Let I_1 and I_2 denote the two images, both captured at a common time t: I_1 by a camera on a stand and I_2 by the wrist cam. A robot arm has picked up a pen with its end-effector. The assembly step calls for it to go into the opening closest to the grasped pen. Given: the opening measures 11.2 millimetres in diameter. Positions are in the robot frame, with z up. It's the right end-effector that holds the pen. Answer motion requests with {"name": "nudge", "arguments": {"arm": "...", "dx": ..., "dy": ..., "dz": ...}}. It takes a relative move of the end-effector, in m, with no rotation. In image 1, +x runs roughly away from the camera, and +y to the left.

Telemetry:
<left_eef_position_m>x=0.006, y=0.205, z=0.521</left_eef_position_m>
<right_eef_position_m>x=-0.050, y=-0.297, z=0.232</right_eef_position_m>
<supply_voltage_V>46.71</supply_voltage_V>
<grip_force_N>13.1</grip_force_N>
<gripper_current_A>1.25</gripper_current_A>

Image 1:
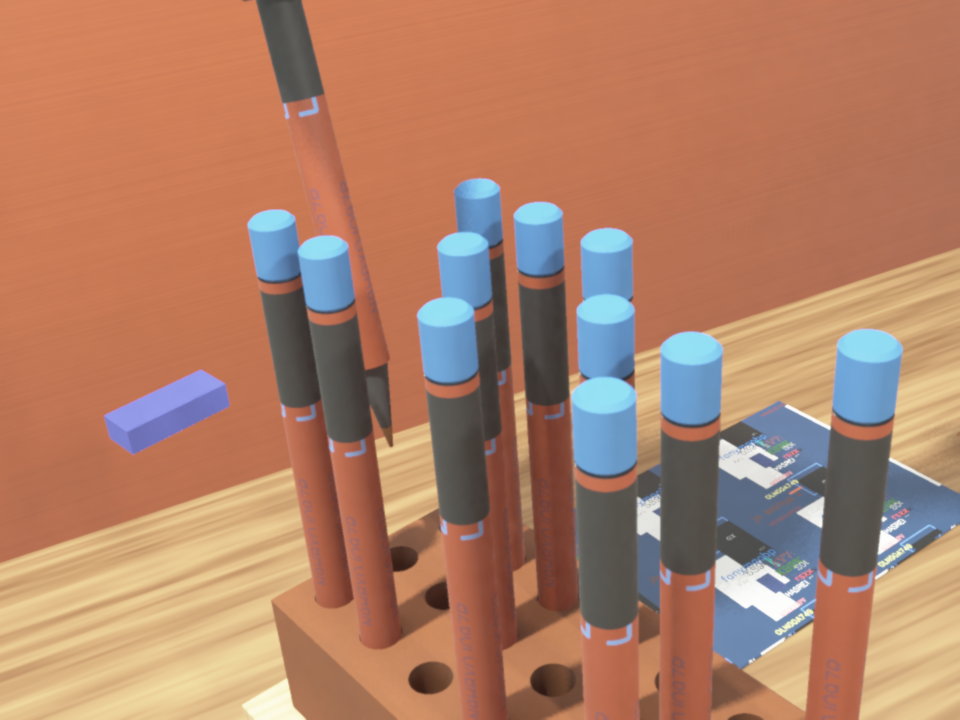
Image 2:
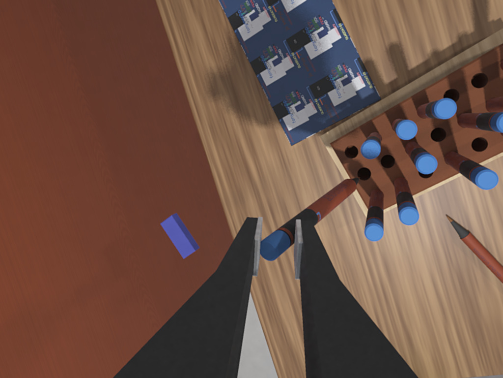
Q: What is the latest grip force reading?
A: 13.1 N
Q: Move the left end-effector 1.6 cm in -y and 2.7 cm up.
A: {"name": "nudge", "arguments": {"arm": "left", "dx": 0.000, "dy": -0.016, "dz": 0.027}}
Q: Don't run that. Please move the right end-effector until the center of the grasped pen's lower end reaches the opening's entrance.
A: {"name": "nudge", "arguments": {"arm": "right", "dx": -0.002, "dy": 0.002, "dz": -0.036}}
